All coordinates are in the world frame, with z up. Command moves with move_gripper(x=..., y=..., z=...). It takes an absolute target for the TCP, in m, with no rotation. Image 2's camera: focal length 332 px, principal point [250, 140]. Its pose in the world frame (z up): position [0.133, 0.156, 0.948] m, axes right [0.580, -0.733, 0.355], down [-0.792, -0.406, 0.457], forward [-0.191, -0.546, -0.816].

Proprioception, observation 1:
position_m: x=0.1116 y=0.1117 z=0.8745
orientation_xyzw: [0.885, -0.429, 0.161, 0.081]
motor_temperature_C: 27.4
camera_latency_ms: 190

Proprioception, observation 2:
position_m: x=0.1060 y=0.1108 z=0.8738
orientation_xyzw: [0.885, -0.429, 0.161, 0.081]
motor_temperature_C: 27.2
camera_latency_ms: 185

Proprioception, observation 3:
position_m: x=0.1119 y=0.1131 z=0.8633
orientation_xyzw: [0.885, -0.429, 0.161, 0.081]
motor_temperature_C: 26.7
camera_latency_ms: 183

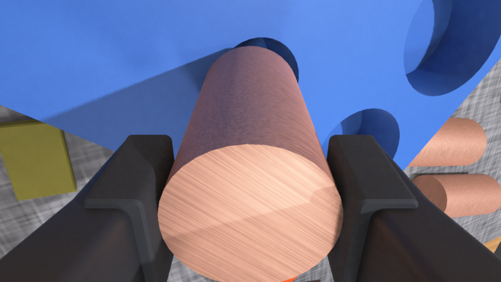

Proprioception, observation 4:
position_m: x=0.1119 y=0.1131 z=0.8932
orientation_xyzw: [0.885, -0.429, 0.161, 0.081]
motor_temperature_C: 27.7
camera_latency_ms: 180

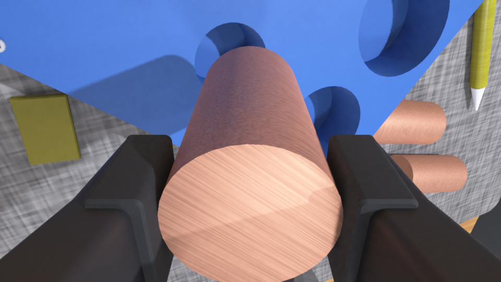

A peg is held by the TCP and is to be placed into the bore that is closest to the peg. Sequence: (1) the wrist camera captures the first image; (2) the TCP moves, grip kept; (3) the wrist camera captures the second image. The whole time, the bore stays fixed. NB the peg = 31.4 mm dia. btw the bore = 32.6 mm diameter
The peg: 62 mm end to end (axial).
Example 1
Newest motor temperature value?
27.7 C

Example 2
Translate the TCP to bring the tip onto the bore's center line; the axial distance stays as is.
move_gripper(x=0.1155, y=0.1088, z=0.8932)
